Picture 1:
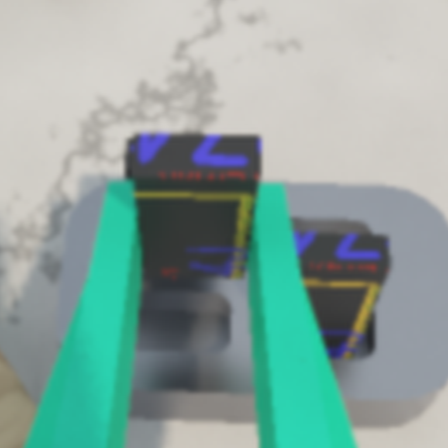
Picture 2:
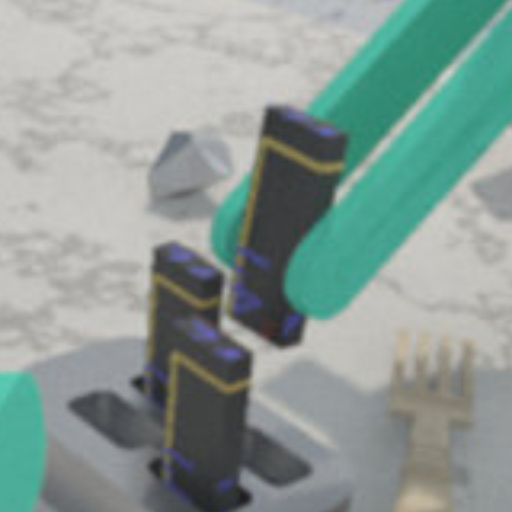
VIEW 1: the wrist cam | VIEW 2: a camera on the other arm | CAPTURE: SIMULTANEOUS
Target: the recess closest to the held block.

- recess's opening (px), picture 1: (171, 321)
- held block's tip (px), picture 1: (194, 259)
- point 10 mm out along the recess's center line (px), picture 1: (170, 297)
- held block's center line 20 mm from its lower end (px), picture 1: (195, 211)
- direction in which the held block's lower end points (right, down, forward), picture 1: [0.01, 0.33, 0.94]
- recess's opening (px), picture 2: (261, 454)
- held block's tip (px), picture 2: (262, 329)
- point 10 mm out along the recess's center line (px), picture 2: (267, 409)
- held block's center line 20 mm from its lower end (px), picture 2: (285, 223)
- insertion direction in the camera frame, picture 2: [-0.15, 0.82, 0.55]
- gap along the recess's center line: 24.8 mm
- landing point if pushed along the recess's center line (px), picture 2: (248, 445)
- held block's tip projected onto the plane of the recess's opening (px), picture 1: (193, 322)

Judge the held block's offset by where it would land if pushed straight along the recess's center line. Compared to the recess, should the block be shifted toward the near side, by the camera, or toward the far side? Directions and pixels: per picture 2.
Toward the near side, 2.5 mm.

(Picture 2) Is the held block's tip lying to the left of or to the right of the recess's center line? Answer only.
left

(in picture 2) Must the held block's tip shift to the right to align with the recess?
yes

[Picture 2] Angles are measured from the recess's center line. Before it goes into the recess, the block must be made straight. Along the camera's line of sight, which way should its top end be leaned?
Toward the camera
